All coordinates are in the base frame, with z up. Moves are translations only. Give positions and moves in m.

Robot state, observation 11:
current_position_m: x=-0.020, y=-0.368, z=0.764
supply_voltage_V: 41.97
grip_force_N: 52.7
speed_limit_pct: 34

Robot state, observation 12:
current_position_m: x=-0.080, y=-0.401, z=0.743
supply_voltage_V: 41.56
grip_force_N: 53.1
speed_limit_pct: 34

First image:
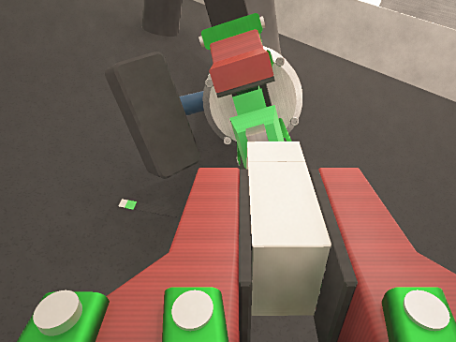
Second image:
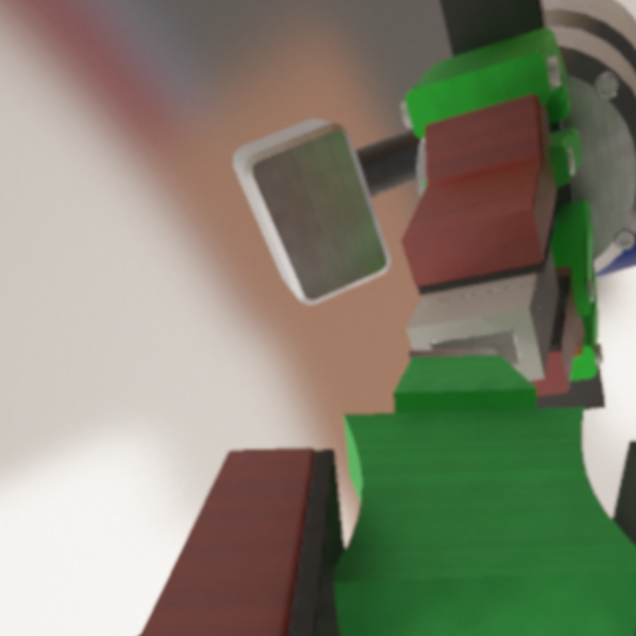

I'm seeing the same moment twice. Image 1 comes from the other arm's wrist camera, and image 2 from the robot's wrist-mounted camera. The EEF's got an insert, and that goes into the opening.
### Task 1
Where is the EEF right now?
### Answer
x=-0.080, y=-0.401, z=0.743
